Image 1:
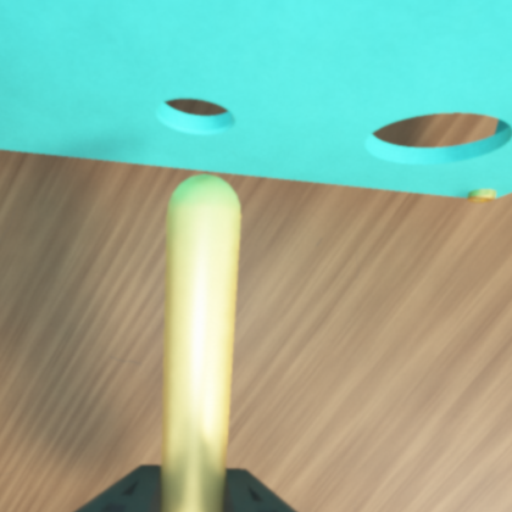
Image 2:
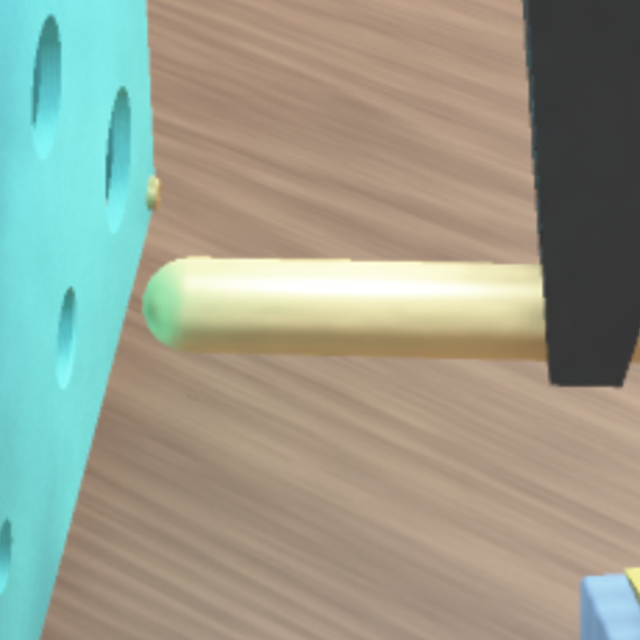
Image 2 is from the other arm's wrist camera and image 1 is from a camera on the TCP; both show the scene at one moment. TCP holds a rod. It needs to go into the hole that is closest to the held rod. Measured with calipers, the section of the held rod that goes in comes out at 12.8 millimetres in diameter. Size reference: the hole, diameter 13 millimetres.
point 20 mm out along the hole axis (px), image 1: (182, 239)

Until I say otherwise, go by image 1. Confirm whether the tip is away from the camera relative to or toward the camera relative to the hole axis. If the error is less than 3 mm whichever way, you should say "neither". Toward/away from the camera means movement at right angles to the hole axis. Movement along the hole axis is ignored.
toward
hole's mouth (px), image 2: (67, 337)
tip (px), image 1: (205, 176)
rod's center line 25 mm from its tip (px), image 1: (199, 326)
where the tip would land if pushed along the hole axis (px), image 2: (69, 298)
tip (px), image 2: (144, 304)
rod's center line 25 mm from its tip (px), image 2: (329, 308)

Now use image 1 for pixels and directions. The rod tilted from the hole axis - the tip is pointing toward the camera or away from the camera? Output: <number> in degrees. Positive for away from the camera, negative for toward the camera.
0
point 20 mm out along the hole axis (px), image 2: (212, 349)
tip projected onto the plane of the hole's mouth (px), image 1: (212, 107)
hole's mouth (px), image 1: (195, 117)

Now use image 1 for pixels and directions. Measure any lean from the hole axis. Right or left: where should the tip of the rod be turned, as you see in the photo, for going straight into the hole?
right

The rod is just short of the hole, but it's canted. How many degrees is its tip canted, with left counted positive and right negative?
+4°
